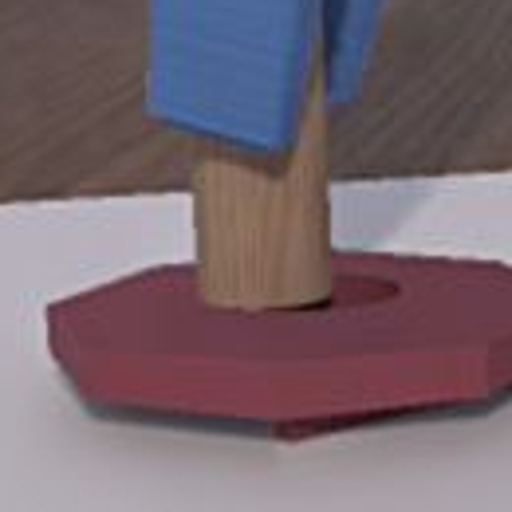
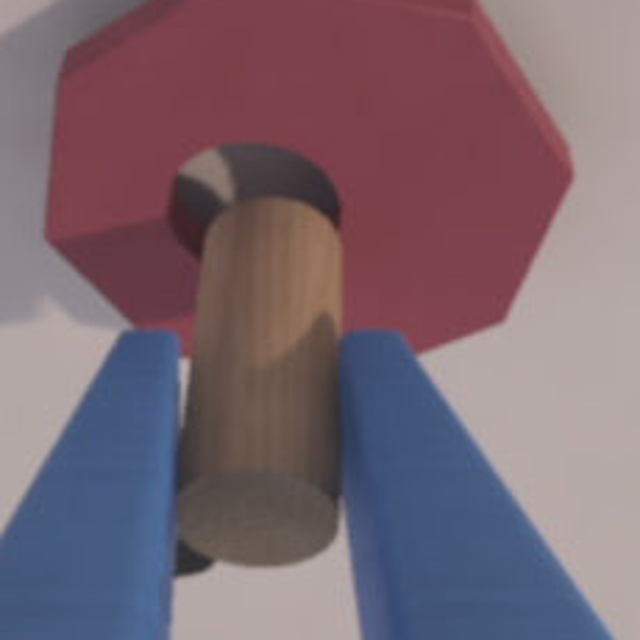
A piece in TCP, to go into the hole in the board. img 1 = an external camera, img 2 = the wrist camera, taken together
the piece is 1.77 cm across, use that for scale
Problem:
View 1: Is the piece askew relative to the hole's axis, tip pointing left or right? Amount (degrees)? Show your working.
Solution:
Tip at x=265, y=292
10 mm back along its center line: x=261, y=216
If it were straight, that would be at x=262, y=216
The difference has a component of 0.3 px left
At about 7.73 px/mm, that's 0.3 / 7.73 = 0.0 mm
Its back end leans asin(0.0 / 10) = 0° that way
Answer: 0°
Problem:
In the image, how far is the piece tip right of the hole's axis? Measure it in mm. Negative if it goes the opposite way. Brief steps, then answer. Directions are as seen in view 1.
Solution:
Tip at x=265, y=292, hole at x=315, y=291
Gap along the axis ≈ 0.3 mm
Pushed straight in, it lands at x=266, y=294
Its miss has a component of 49.7 px left
Scale that way ≈ 7.64 px/mm
Offset = 49.7 / 7.64 = 6.5 mm
Answer: -6.5
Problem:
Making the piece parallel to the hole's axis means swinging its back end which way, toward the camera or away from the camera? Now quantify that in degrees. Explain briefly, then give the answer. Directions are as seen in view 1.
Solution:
If it were straight, the piece would be seen about 78° from end-on
It's seen about 77° from end-on
Its back end leans 78 - 77 = 1° toward the camera, so its tip points away from the camera
Answer: away, 1°
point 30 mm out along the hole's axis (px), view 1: x=306, y=59
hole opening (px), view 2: x=253, y=212
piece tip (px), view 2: x=272, y=249
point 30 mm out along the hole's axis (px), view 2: x=234, y=391
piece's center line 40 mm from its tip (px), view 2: x=256, y=503
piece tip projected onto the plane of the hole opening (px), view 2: x=272, y=248
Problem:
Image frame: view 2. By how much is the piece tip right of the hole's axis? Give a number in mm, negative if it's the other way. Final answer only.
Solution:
+2.9
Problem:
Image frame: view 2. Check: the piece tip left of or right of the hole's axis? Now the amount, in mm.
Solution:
right, 2.9 mm
